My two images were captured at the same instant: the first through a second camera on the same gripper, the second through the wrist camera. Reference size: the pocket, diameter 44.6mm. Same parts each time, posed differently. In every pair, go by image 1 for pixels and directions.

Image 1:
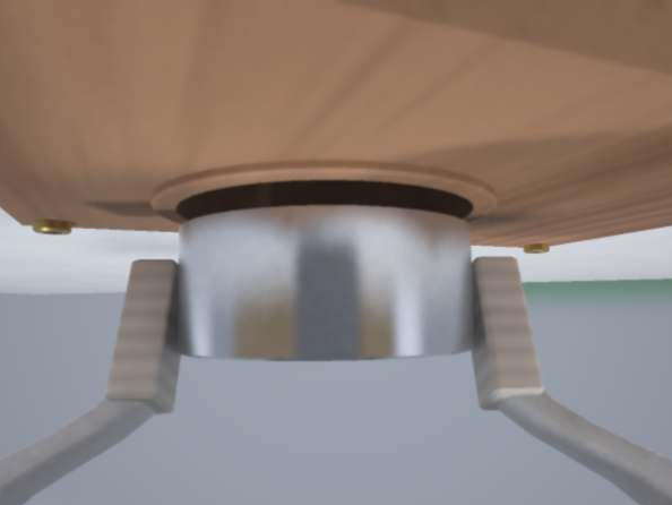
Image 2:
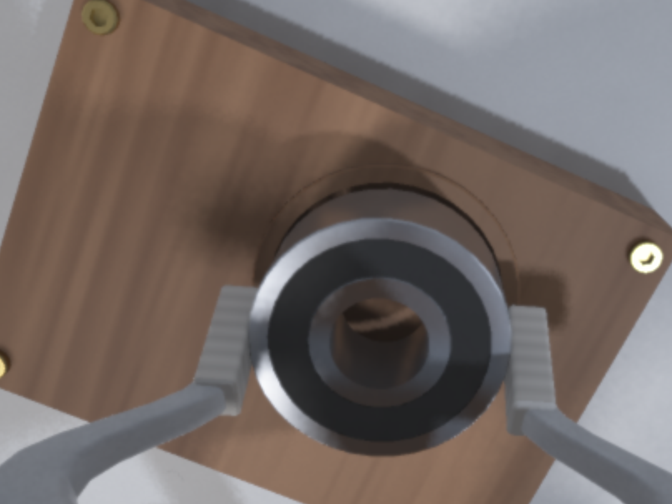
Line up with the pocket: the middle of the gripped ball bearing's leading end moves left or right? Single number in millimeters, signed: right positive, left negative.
0.0

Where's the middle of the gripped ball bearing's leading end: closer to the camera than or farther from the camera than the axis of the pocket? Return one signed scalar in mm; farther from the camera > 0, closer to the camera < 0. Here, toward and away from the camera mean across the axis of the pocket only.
0.0
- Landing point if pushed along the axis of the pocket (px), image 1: (326, 215)
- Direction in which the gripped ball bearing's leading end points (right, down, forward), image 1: [-0.01, -1.00, 0.08]

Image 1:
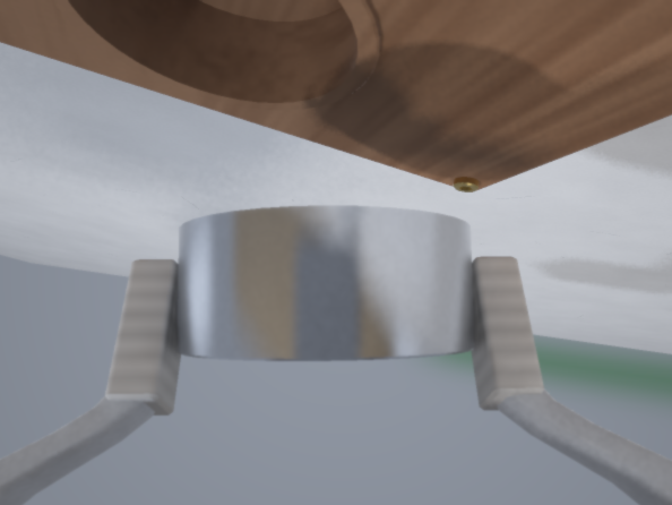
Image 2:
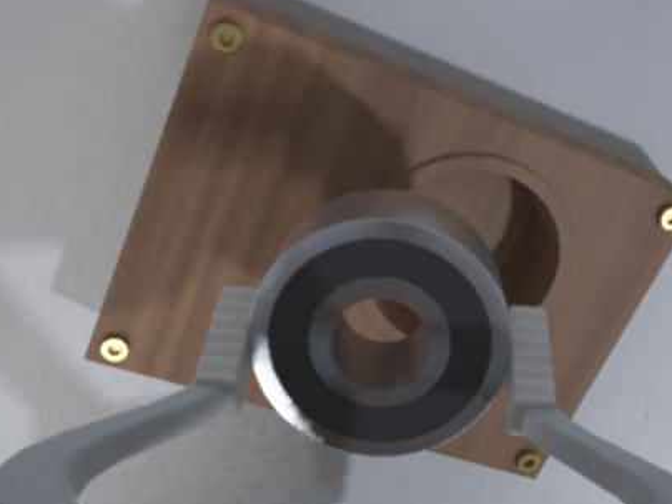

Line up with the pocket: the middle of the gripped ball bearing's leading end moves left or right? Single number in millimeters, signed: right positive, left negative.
-22.7

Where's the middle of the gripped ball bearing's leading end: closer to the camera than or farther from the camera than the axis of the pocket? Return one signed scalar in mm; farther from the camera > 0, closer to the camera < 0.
1.2
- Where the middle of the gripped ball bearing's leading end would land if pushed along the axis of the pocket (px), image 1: (354, 72)
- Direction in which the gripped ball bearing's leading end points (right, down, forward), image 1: [-0.01, -1.00, 0.08]

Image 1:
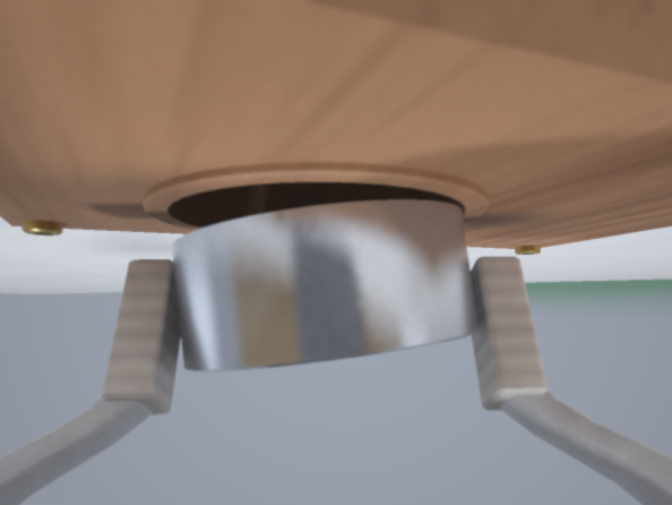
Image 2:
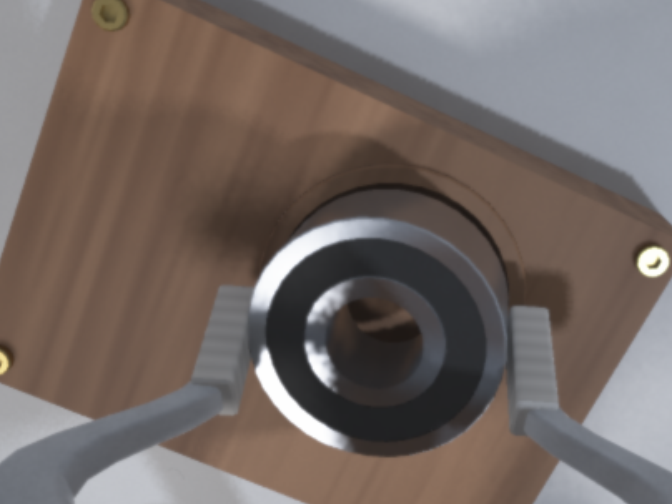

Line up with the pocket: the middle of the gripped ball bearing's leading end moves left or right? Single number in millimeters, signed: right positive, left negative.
0.0

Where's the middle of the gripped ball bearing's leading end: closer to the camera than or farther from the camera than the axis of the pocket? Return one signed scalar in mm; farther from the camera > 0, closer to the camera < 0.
-0.1
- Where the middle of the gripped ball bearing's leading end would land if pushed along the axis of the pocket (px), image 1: (318, 217)
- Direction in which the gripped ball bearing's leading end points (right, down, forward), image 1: [-0.13, -0.99, 0.08]
